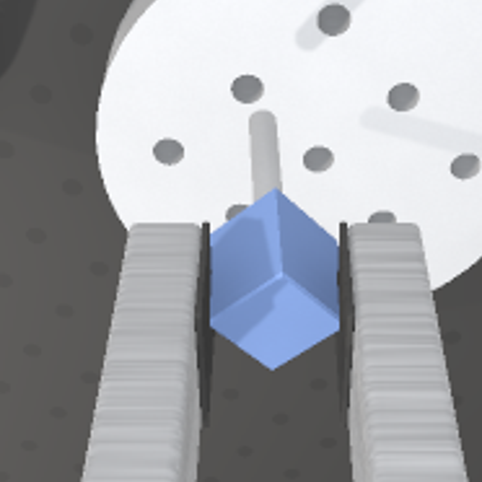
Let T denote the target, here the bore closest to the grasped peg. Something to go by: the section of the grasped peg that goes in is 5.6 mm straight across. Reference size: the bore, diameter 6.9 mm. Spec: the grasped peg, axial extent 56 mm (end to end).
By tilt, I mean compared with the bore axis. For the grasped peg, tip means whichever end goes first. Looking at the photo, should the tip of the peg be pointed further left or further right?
It should be pointed further right.
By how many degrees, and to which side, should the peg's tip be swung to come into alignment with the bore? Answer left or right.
2 degrees, right
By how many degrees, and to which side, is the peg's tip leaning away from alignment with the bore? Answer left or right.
2 degrees, left
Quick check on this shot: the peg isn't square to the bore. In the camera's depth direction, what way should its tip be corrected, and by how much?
Away from the camera, 5°
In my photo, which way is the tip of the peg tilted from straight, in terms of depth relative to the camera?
Toward the camera
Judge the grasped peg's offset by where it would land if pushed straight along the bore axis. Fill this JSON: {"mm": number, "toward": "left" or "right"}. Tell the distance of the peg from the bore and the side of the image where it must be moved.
{"mm": 3.1, "toward": "left"}
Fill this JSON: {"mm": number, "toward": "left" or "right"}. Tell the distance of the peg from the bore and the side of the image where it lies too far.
{"mm": 3.1, "toward": "right"}
